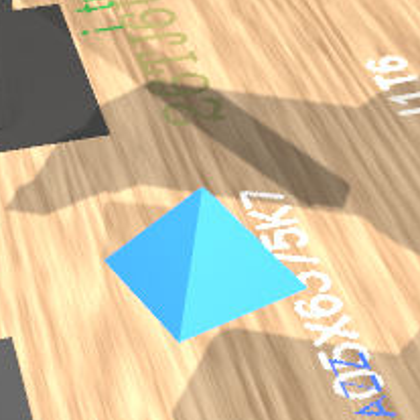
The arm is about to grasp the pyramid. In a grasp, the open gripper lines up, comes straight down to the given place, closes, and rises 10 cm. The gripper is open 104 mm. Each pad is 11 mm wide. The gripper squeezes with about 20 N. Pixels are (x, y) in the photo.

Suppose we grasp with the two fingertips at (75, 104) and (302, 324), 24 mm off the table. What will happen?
It slips out of the fingers as they lift.
